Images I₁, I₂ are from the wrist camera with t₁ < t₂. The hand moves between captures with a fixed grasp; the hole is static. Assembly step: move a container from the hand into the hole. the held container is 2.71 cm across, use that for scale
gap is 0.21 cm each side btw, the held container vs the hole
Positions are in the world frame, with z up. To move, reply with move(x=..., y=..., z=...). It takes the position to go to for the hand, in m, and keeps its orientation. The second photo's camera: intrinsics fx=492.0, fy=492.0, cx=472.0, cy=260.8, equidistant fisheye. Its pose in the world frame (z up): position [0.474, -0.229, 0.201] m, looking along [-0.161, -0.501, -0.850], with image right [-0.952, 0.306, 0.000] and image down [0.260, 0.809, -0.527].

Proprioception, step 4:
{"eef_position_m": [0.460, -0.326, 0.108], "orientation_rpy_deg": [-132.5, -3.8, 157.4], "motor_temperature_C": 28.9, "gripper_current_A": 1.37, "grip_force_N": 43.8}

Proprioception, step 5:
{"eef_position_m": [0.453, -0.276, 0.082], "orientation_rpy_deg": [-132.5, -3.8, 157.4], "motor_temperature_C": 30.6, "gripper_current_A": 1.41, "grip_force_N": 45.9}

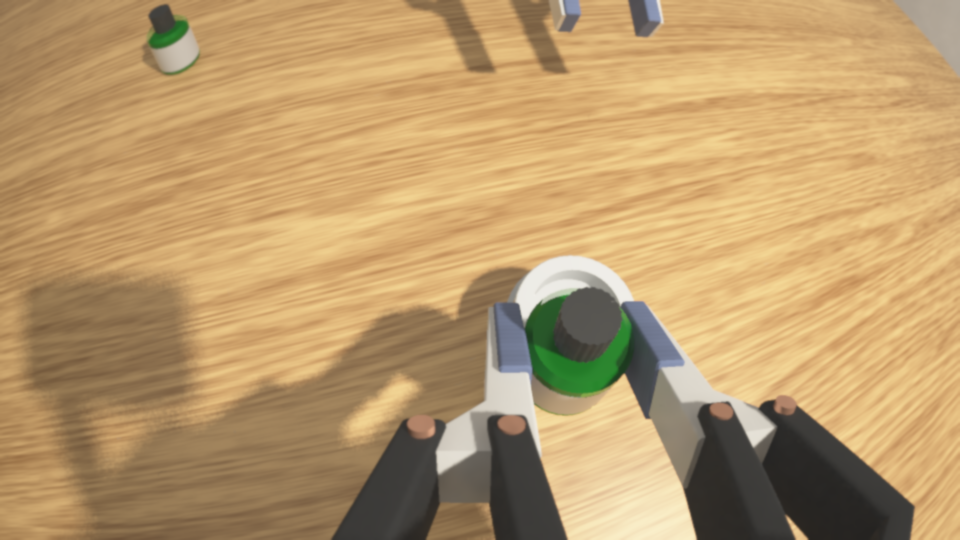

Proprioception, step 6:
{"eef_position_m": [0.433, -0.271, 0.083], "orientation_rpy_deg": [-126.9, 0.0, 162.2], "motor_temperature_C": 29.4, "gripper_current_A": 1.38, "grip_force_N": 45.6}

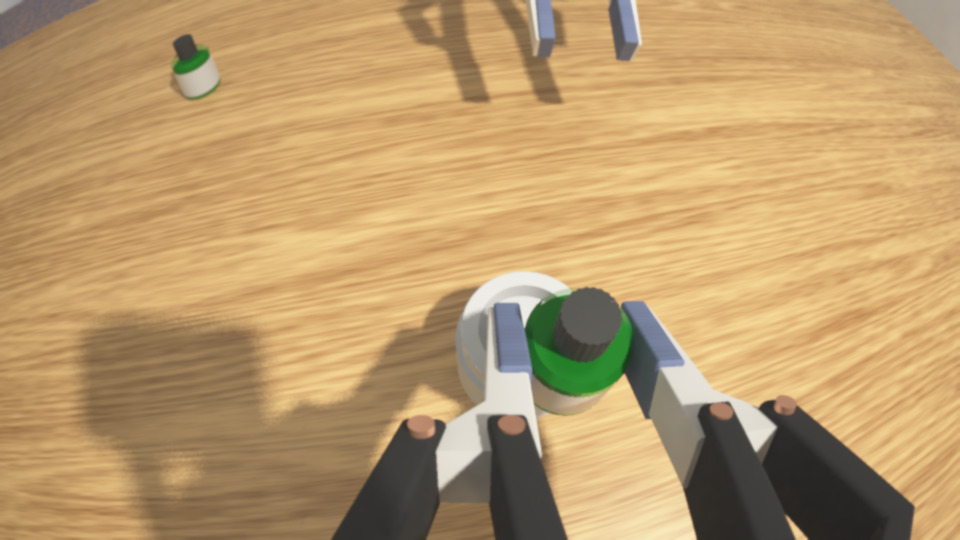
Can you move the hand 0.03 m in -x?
move(x=0.403, y=-0.271, z=0.083)
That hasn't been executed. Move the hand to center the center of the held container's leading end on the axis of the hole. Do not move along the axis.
move(x=0.435, y=-0.292, z=0.083)
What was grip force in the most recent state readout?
45.6 N
